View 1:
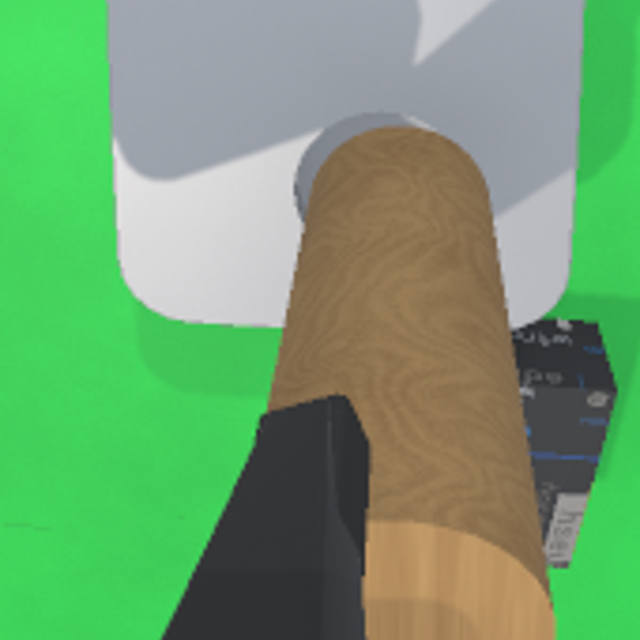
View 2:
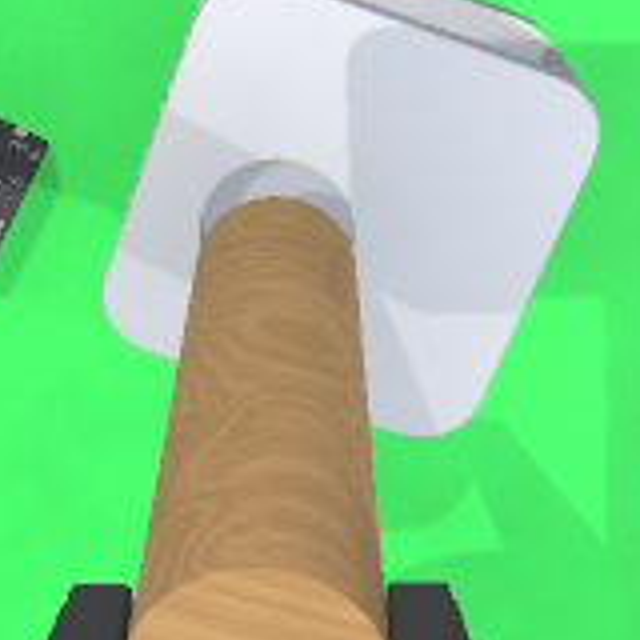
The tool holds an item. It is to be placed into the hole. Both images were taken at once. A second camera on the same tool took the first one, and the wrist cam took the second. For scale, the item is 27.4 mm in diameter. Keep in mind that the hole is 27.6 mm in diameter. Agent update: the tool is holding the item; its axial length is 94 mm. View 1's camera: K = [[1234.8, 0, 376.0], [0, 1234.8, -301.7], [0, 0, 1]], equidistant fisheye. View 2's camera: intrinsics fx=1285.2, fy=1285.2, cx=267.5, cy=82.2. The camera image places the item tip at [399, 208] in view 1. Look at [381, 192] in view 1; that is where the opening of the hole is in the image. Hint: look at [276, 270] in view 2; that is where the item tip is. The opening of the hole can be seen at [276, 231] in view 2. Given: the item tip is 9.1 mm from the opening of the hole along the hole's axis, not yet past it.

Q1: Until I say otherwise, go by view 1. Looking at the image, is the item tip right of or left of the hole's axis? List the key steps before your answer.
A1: Tip at [399, 208], hole at [381, 192]
Gap along the axis ≈ 9.1 mm
Pushed straight in, it lands at [400, 185]
Its miss has a component of 18.7 px right
Scale that way ≈ 6.33 px/mm
Offset = 18.7 / 6.33 = 3.0 mm
Answer: right
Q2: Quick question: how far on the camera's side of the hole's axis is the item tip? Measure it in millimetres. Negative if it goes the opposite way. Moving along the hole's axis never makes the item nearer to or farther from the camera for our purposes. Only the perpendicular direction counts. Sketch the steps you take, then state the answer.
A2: View 1: tip at [399, 208], hole at [381, 192]
View 2: tip at [276, 270], hole at [276, 231]
Let g be the gap along the axis, d the offset away from view 1's camera, and s the offset to the right in view 1
s ≈ 3.0 mm
In view 1 it looks 2.4 mm out along the axis: 0.39 g + 0.92 d - 0.02 s = 2.4
In view 2 it looks 6.6 mm out along the axis: 0.41 g - 0.29 d + 0.87 s = 6.6
Solving: g = 8.9 mm, d = -1.1 mm
Answer: 1.1
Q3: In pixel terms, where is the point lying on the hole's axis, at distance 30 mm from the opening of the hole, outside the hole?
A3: [376, 276]
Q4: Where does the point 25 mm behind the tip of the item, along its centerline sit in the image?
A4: [398, 282]
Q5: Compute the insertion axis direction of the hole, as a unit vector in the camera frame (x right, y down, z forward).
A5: [0.03, 0.00, 1.00]
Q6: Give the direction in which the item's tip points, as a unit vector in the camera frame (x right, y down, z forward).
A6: [0.03, 0.00, 1.00]
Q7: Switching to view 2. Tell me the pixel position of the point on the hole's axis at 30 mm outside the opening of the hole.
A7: [272, 310]
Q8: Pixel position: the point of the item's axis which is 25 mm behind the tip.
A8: [272, 342]
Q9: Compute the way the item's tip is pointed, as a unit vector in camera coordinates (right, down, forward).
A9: [0.03, -0.30, 0.95]
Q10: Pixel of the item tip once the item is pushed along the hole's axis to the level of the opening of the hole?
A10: [277, 247]
